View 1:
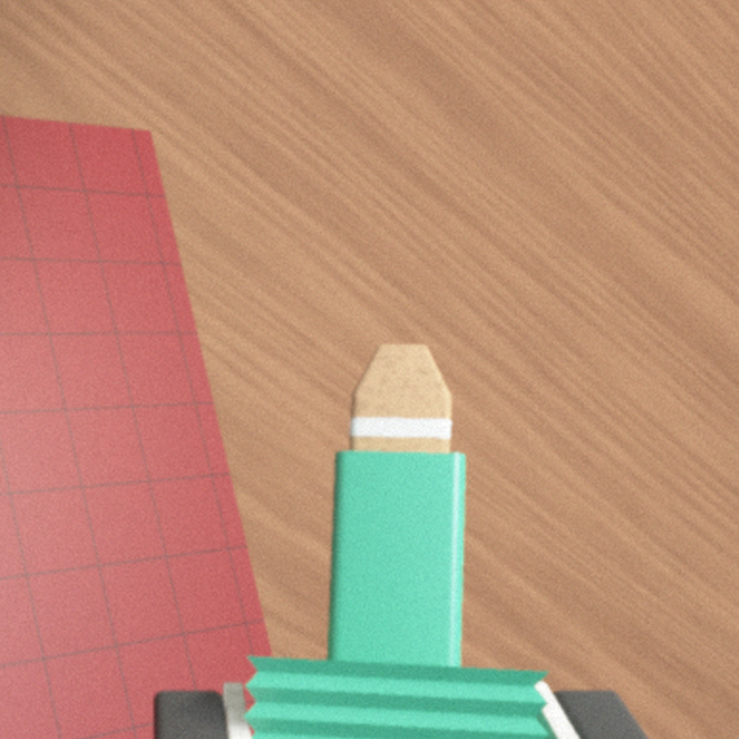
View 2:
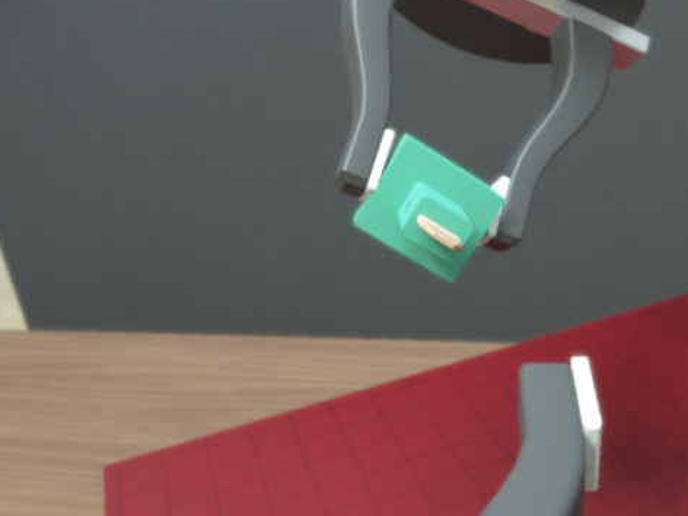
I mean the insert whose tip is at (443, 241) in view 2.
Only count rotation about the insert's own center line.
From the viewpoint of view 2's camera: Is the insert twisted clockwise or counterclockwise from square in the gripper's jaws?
Clockwise

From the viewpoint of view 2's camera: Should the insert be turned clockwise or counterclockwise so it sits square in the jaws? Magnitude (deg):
Counterclockwise, 10°

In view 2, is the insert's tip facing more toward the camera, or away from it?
Toward
